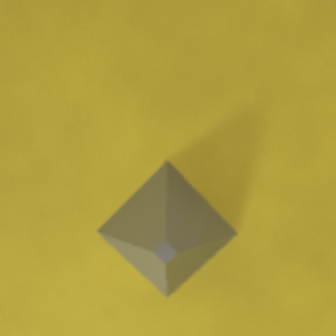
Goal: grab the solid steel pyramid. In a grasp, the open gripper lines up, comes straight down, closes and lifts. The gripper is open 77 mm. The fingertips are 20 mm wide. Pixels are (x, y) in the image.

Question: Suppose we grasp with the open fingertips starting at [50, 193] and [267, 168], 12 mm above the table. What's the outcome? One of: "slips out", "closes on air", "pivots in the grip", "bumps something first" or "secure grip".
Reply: slips out
